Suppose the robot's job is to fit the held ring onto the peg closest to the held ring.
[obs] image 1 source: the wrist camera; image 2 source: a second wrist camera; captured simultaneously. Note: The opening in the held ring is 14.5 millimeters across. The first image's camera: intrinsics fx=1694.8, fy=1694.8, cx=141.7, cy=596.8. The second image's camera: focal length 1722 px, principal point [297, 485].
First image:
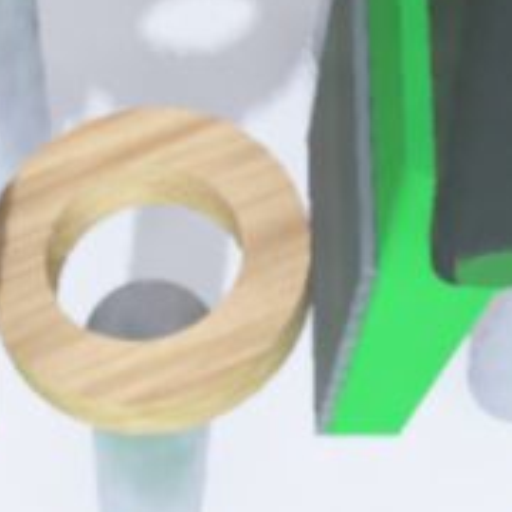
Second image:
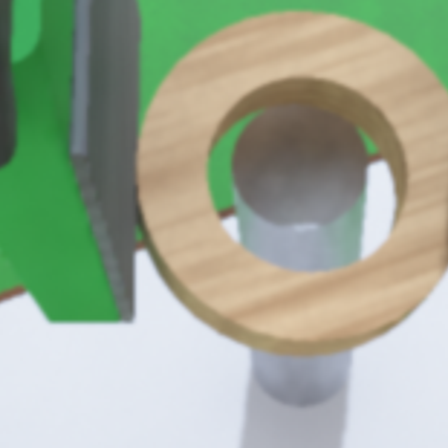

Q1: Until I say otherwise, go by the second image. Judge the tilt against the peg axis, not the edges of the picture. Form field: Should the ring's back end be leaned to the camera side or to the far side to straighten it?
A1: The back end should be leaned 5.0° to the far side.
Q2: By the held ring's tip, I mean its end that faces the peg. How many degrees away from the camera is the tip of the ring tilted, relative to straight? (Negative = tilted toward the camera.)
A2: 5.0°
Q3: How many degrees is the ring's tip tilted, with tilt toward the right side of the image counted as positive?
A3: -7.5°
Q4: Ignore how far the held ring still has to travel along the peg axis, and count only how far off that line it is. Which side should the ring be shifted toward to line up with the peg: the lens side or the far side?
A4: the far side
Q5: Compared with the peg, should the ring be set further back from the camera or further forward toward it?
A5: Further back
